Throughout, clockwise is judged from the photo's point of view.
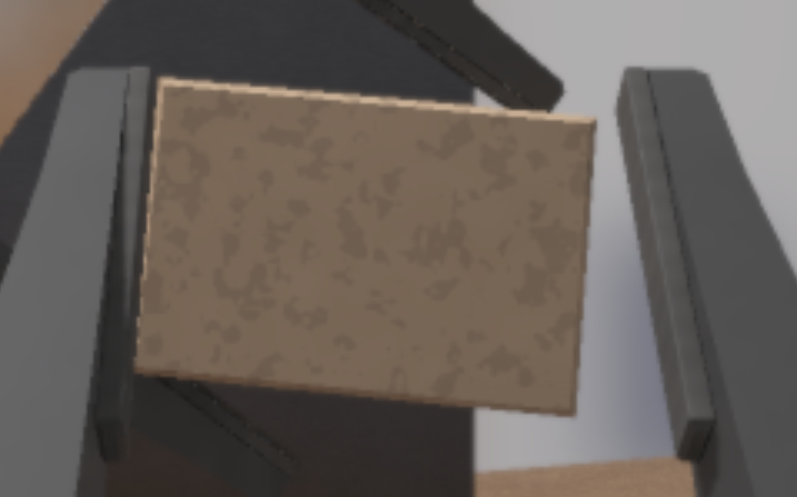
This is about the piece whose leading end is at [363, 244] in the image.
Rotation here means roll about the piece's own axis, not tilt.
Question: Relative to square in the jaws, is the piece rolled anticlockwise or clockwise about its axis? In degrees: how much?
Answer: Anticlockwise, 31°
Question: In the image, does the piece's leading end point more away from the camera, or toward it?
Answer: Toward
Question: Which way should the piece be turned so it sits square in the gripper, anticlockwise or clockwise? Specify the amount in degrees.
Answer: Clockwise, 31°
